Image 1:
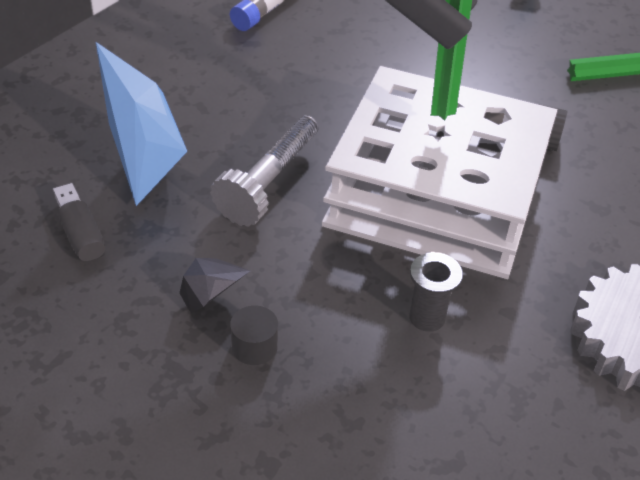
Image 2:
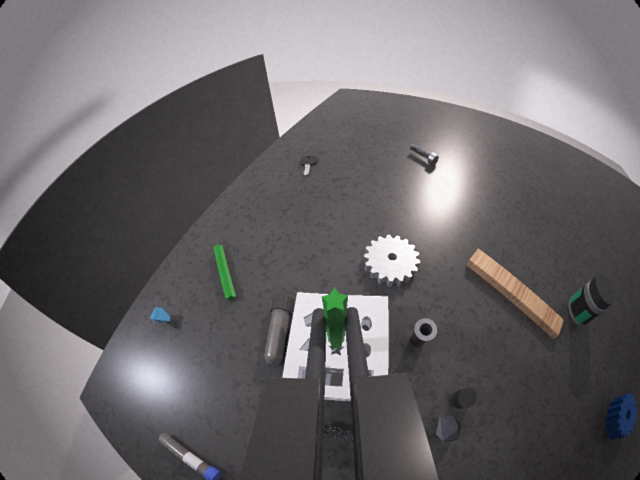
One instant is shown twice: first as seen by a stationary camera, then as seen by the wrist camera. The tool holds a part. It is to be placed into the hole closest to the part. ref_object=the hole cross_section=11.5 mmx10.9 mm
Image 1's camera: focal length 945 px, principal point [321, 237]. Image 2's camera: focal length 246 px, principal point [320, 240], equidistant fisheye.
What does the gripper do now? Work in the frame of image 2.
Swing the part's tail end 2° toward the top of the picture, pivoting on its leading end. Roll it 6° clockwise, as seen from its tail end. Shift the part 1 mm toward the bottom of the picture. Then guide it straight in.

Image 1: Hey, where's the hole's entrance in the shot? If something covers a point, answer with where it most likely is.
[437, 132]

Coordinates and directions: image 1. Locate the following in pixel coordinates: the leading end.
[442, 112]

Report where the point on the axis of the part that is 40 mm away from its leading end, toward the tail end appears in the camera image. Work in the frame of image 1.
[452, 28]

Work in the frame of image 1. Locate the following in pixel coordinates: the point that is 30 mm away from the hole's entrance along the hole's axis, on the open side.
[447, 71]

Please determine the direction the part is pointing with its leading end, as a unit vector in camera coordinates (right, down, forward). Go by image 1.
[0.00, 0.68, 0.73]

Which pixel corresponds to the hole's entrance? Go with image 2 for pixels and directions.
[336, 348]

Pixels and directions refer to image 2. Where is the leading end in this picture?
[336, 343]

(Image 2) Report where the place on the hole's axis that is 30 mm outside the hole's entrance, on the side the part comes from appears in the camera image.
[334, 336]

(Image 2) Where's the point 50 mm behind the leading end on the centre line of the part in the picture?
[335, 319]

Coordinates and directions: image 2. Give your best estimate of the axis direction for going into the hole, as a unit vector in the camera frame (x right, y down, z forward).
[0.09, 0.64, 0.76]

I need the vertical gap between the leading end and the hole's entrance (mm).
11 mm

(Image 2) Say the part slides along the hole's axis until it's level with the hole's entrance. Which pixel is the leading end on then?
[336, 347]

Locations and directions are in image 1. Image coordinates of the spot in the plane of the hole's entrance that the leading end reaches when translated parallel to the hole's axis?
[438, 133]
